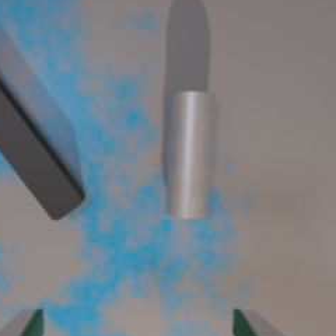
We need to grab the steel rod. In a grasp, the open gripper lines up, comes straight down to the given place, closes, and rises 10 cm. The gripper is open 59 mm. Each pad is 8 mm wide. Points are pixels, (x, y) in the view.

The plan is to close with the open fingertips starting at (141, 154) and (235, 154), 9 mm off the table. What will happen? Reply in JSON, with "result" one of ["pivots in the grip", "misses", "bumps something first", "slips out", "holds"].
{"result": "holds"}
